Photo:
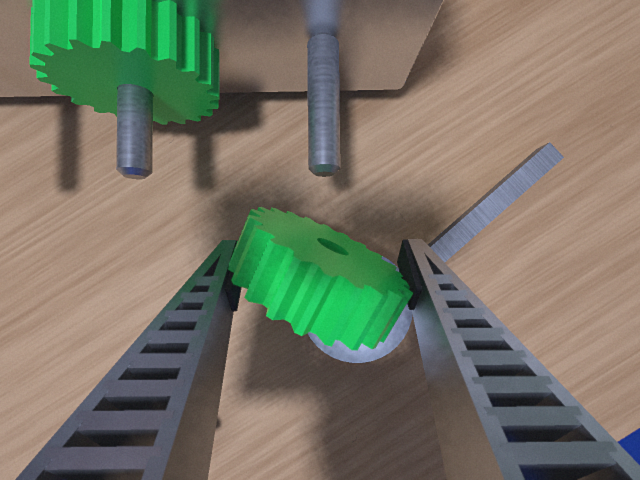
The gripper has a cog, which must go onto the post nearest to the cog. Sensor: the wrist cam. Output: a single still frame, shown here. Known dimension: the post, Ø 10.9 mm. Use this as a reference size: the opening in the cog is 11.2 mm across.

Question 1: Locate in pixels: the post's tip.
(324, 174)
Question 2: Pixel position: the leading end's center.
(332, 246)
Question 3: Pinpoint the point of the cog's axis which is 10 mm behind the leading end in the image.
(319, 273)
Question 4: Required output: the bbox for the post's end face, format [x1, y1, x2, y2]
[314, 171, 334, 176]
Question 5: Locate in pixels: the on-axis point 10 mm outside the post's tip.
(324, 203)
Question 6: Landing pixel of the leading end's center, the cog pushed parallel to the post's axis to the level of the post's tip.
(332, 169)
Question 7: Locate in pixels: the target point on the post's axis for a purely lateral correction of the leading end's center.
(325, 247)
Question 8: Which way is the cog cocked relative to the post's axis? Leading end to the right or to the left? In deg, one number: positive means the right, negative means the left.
+26.1
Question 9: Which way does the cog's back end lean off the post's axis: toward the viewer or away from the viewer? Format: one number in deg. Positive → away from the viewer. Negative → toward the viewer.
+17.5
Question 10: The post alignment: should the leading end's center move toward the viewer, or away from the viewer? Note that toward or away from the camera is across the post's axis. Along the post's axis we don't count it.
away
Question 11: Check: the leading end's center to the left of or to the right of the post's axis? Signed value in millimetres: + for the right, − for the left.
+3
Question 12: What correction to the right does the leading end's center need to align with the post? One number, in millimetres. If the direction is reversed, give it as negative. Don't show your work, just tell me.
-3
